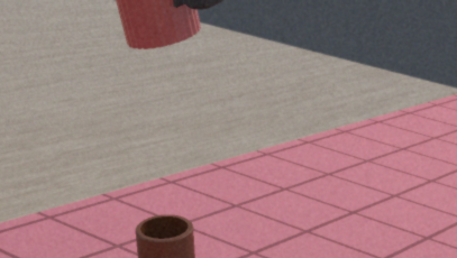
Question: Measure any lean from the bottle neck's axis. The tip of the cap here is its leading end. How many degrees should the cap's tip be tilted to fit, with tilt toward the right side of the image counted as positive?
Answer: -10°
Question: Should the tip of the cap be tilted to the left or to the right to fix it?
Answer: The tip should be tilted to the left.
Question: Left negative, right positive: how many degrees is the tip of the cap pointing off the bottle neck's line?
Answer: 10°
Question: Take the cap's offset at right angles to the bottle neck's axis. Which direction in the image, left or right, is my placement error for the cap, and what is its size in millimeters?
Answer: Right, 4 mm
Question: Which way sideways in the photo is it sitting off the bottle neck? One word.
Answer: right
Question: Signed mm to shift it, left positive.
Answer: 4 mm
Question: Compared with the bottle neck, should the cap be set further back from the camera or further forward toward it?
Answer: Further forward
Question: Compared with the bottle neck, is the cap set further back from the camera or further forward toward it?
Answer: Further back
